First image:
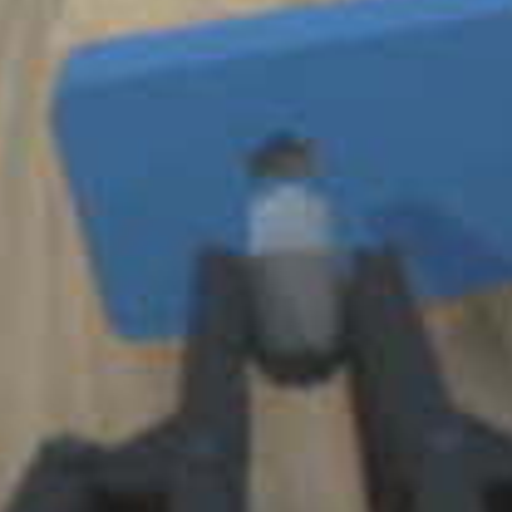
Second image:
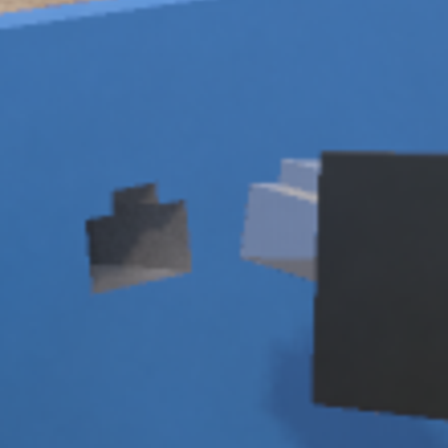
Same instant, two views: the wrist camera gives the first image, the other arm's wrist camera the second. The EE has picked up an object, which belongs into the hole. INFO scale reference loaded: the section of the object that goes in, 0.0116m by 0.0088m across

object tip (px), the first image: (287, 212)
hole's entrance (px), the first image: (281, 162)
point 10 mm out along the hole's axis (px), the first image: (284, 191)
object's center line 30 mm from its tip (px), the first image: (298, 347)
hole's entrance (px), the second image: (139, 246)
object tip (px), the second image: (293, 220)
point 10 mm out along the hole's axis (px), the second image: (207, 251)
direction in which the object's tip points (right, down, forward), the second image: [-0.68, -0.13, 0.72]
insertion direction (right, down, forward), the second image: [-0.69, 0.02, 0.72]
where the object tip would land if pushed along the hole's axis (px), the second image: (138, 211)
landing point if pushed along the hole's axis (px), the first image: (279, 146)

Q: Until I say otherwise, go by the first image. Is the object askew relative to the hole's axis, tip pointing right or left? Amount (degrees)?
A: right, 1°

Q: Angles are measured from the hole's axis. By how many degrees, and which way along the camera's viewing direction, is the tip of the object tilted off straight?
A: 9° toward the camera

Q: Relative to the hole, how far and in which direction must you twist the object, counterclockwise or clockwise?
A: Twist it 10° counterclockwise.

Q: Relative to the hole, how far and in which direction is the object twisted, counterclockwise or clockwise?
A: It's twisted 10° clockwise.

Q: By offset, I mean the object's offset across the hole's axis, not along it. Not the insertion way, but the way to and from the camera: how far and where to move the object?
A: 3.3 mm farther from the camera

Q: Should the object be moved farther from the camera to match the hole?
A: Yes
